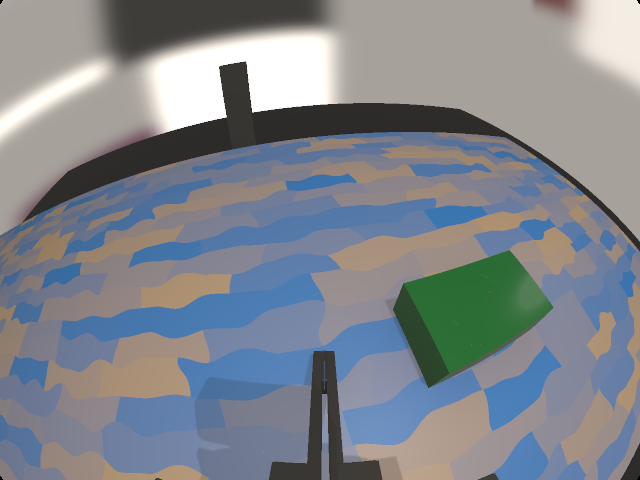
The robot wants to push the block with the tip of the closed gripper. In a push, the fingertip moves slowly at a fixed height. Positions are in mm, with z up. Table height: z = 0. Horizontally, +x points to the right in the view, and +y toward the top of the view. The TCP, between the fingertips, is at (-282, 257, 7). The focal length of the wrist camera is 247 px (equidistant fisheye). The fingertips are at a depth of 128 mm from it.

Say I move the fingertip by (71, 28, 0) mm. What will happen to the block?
It slides, and turns clockwise by about 10° (seen from above).

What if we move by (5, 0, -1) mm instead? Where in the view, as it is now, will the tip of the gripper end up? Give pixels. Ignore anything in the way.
(332, 357)
